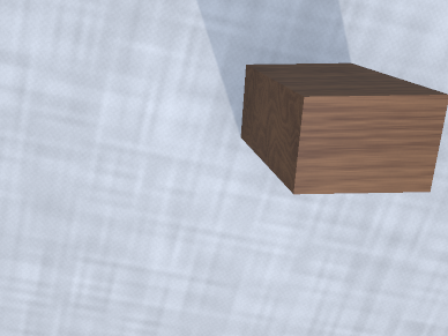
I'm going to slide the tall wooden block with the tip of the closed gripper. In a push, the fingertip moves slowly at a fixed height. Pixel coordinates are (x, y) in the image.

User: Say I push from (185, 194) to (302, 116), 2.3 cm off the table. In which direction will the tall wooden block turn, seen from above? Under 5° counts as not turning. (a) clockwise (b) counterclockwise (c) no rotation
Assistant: c
